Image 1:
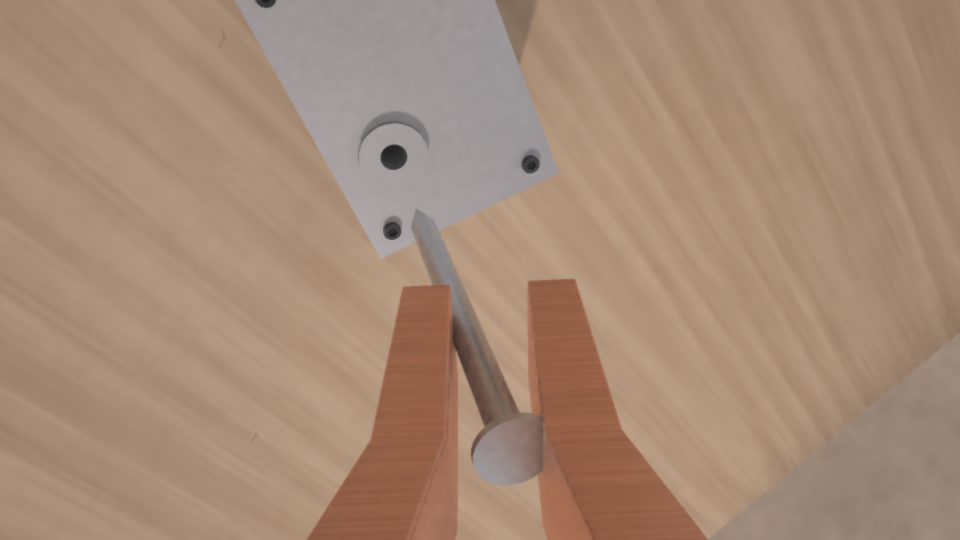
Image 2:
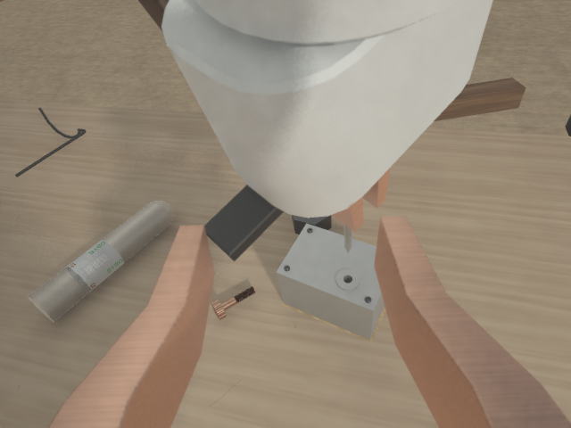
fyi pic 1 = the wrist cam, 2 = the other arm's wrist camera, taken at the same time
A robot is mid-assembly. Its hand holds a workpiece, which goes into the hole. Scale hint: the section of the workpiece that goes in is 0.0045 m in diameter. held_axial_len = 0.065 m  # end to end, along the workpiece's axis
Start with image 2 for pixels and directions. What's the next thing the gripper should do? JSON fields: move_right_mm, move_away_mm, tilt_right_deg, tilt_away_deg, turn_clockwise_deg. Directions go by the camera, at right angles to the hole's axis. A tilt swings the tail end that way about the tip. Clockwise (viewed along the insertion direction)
{"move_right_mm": 0.0, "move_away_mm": -0.3, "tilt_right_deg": 0, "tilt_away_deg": 0, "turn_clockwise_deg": 0}
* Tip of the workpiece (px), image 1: [417, 210]
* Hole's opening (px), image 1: [393, 157]
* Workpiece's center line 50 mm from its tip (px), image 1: [483, 373]
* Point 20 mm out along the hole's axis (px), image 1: [408, 194]
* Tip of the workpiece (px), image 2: [348, 252]
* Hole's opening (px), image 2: [347, 279]
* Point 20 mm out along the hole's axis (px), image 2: [347, 261]
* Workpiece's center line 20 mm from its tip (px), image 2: [348, 231]
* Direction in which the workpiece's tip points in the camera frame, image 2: [0.11, 0.66, 0.74]
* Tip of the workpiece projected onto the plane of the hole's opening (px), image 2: [347, 278]
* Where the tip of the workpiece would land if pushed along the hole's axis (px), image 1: [395, 156]
